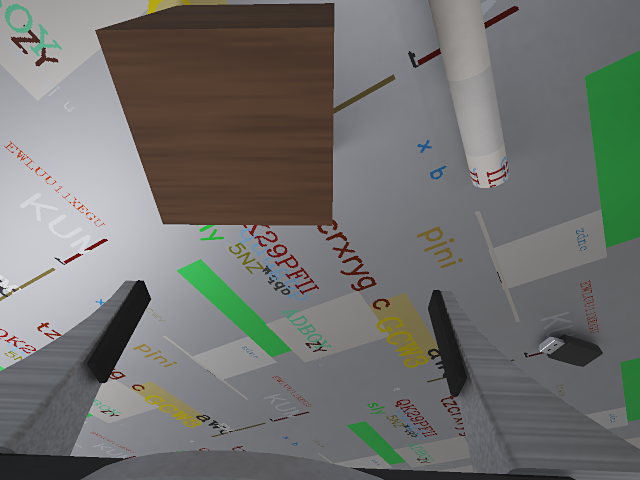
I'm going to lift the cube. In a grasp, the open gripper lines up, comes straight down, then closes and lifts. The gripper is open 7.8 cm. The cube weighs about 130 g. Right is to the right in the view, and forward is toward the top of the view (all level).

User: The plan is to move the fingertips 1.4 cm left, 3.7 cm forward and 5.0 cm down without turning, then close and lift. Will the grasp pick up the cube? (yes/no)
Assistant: yes

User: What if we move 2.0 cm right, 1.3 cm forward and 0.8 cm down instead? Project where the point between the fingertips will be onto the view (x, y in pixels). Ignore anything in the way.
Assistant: [363, 239]

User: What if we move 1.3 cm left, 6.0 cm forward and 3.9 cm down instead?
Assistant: [240, 21]

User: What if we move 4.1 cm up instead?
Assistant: [265, 455]

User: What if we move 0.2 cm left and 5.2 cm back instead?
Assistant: [291, 392]
